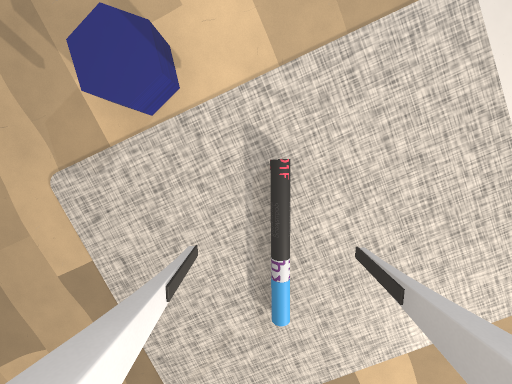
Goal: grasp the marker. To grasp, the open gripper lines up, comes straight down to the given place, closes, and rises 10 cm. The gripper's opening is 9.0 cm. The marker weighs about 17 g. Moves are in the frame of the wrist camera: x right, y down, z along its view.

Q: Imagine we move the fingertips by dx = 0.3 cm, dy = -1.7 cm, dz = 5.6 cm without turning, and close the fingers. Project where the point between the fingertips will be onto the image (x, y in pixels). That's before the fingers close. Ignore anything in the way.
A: (273, 212)

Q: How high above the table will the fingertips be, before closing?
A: 0.8 cm

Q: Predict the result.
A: It's held firmly, and lifts cleanly.
